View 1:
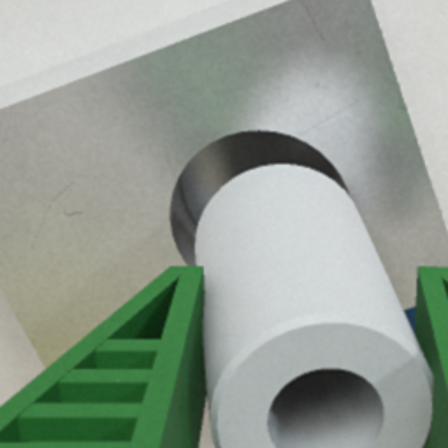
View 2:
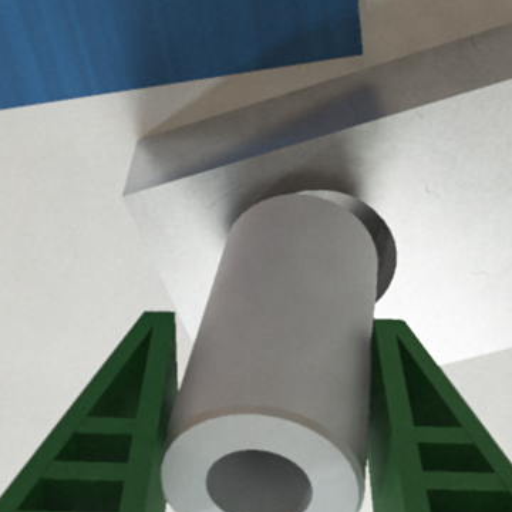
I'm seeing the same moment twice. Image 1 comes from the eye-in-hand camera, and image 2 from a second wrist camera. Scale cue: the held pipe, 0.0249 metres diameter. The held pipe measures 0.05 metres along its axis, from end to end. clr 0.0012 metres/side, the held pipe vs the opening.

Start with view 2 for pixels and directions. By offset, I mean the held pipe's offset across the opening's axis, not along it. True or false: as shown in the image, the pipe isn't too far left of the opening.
False

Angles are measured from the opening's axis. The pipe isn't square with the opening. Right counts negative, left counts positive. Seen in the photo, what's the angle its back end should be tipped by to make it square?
-7°

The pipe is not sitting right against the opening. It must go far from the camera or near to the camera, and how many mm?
Far from the camera, by 3 mm.

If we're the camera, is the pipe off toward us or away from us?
toward us

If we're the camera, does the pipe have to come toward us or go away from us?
away from us
